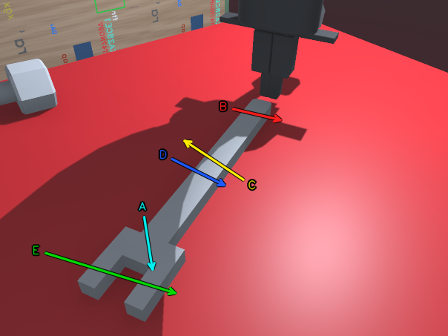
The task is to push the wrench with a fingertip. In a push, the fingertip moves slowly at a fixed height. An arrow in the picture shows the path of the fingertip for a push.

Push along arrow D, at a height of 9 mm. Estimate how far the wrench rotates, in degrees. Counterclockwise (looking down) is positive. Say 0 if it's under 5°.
-15
